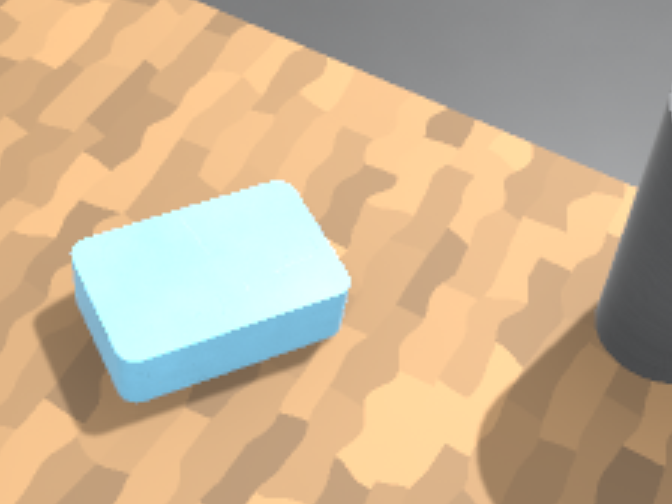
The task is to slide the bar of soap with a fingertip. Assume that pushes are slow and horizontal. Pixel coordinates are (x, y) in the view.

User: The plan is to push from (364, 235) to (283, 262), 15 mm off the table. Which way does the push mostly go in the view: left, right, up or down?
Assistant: left

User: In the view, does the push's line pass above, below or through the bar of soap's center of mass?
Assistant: Through it

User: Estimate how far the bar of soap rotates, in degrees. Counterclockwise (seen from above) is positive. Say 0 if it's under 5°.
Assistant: 0
